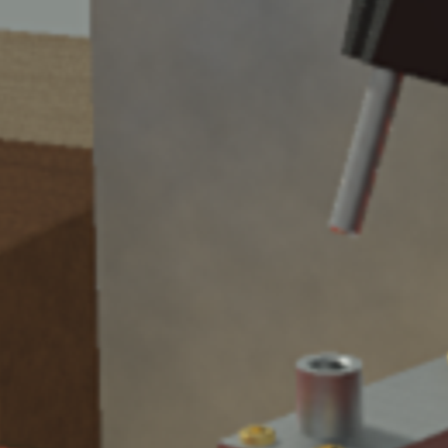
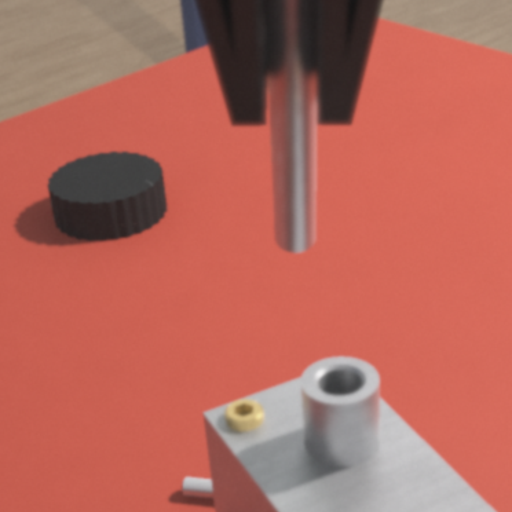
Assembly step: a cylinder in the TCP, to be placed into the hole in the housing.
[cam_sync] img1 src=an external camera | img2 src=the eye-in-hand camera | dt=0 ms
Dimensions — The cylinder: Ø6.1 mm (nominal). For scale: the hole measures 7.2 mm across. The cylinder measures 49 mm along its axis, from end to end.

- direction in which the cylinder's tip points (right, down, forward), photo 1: [-0.27, 0.96, -0.03]
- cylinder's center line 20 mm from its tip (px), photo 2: [293, 141]
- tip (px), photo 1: [343, 232]
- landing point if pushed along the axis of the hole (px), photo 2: [304, 386]
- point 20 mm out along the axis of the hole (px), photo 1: [326, 261]
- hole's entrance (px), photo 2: [340, 379]
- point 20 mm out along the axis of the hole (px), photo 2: [335, 274]
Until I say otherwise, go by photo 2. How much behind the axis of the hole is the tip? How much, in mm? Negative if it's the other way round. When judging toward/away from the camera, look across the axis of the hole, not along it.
-1
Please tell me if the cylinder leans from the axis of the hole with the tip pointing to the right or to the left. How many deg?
2° left
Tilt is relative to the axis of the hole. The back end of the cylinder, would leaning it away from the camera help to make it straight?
Yes
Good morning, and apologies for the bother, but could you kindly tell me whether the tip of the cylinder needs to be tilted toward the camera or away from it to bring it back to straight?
Toward
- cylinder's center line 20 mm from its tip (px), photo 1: [372, 130]
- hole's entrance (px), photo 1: [329, 363]
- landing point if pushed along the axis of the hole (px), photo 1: [346, 371]
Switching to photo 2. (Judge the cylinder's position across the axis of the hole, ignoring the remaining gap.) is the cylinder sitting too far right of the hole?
no
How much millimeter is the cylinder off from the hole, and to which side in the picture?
6 mm to the left
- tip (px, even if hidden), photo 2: [295, 240]
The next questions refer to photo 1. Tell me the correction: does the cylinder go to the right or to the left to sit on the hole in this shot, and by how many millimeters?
To the left, 3 millimeters
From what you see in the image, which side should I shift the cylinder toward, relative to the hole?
The left
